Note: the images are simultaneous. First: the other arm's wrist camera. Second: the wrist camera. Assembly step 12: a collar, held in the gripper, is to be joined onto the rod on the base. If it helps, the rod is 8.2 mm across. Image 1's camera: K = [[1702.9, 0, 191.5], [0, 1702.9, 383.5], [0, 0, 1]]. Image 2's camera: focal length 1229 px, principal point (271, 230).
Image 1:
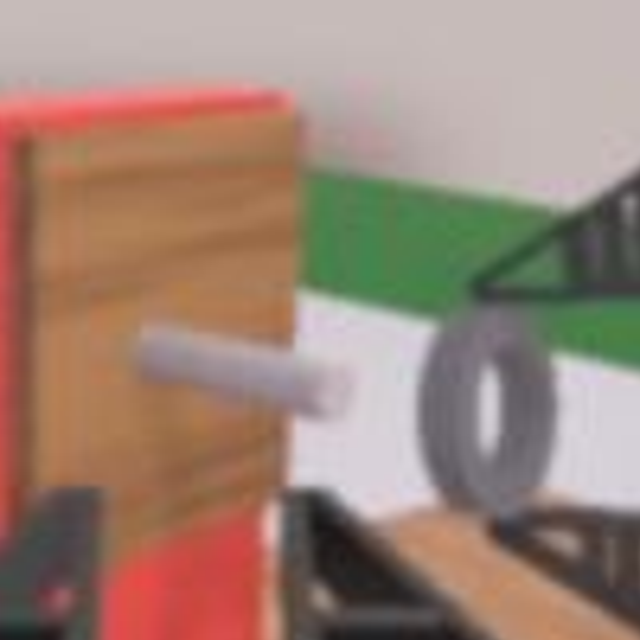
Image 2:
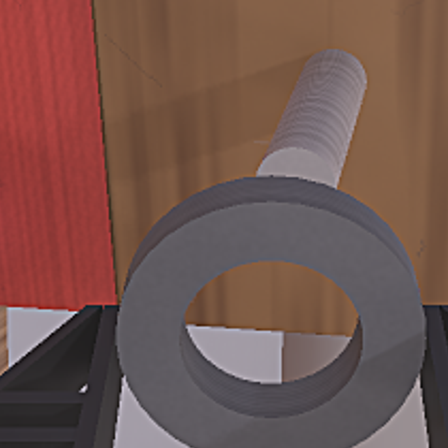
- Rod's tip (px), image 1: (338, 394)
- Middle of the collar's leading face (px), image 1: (469, 409)
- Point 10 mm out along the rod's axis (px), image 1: (404, 408)
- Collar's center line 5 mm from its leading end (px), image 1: (504, 410)
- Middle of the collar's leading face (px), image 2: (271, 309)
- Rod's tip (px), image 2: (295, 184)
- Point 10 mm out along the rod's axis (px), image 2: (279, 227)
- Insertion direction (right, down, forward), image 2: [0.17, -0.44, 0.88]
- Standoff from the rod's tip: 16.6 mm
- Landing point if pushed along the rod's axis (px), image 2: (297, 230)
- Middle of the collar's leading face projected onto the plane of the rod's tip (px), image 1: (360, 385)
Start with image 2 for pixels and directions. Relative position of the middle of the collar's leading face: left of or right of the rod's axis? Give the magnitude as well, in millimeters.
1.8 mm right
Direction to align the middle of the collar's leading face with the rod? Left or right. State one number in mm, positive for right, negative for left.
-1.8
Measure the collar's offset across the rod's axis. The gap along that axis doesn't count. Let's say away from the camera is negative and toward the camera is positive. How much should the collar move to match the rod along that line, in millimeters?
+4.8 mm
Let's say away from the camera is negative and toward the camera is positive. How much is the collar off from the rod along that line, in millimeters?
-4.8 mm
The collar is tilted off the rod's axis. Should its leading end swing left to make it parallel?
No
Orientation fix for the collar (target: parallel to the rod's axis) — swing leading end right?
Yes
